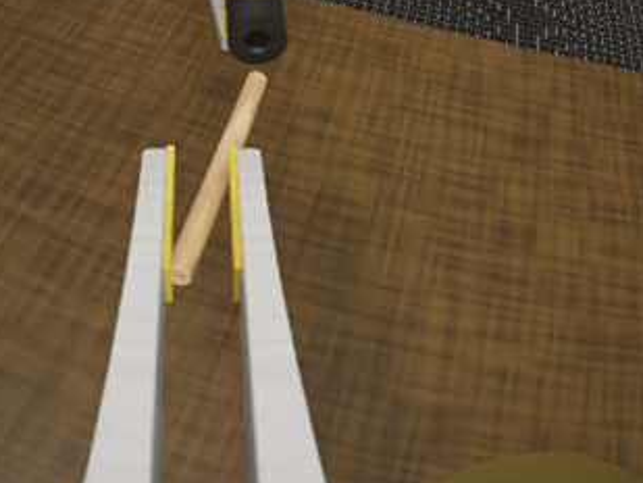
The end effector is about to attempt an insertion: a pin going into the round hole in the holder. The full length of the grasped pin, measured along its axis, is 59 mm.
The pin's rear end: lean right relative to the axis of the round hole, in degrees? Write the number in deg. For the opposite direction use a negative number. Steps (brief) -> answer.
Leading end at (257, 79)
50 mm back along its center line: (193, 237)
If it were straight, that would be at (274, 271)
The difference has a component of 76.3 px left
At about 6.08 px/mm, that's 76.3 / 6.08 = 12.5 mm
Its rear end leans asin(12.5 / 50) = 14° that way, so its leading end points right
Final answer: -14
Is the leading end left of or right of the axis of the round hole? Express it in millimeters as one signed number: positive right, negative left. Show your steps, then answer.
Leading end at (257, 79), round hole at (257, 41)
Gap along the axis ≈ 7.9 mm
Pushed straight in, it lands at (254, 56)
Its miss has a component of 4.0 px left
Scale that way ≈ 4.47 px/mm
Offset = 4.0 / 4.47 = 0.9 mm
Final answer: -0.9
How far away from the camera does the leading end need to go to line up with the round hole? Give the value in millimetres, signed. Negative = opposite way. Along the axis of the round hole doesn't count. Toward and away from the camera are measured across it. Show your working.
Leading end at (257, 79), round hole at (257, 41)
Gap along the axis ≈ 7.9 mm
Pushed straight in, it lands at (254, 56)
Its miss has a component of 14.8 px away from the camera
Scale that way ≈ 3.41 px/mm
Offset = 14.8 / 3.41 = 4.3 mm
Final answer: -4.3
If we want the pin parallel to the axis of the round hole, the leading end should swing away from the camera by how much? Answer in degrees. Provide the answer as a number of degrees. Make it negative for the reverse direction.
-10
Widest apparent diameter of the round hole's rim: 24 px
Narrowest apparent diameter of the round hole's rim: 18 px
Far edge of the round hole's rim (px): (258, 50)
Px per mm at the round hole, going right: 4.5
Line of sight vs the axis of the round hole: 39°
